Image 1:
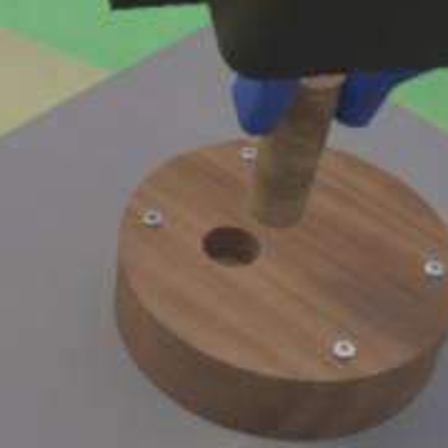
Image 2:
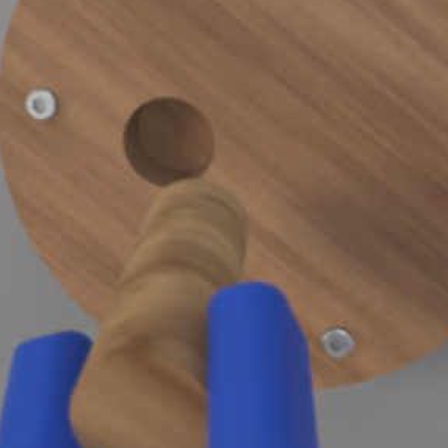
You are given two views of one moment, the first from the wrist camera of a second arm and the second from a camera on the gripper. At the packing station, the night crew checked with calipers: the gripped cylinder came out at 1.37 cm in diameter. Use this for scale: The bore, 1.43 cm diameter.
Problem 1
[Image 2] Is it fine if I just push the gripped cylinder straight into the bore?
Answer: Not yet. Tilt the gripped cylinder's back end 2° to the left and 6° toward the top of the picture, pivoting on its leading end. Shift the gripped cylinder 7.8 mm to the left and 6.4 mm toward the top of the picture. Then guide it straight in.
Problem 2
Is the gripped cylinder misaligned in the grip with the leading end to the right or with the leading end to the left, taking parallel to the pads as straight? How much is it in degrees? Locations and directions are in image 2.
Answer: 0°
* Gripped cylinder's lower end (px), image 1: [274, 205]
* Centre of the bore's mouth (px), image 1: [231, 246]
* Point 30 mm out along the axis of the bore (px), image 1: [247, 148]
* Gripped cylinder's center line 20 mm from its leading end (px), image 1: [292, 143]
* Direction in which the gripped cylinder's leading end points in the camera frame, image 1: [-0.06, 0.60, 0.80]
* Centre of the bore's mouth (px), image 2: [168, 143]
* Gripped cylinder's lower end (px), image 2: [197, 226]
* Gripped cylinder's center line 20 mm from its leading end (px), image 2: [176, 300]
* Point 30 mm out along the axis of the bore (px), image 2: [121, 199]
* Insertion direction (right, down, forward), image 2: [0.15, -0.23, 0.96]
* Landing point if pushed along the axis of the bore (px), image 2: [218, 185]
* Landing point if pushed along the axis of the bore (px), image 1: [262, 268]
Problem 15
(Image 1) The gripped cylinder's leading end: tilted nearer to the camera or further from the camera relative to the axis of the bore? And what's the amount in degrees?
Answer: 6° further
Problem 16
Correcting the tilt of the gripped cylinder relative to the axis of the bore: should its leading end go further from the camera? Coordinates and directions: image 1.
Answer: No
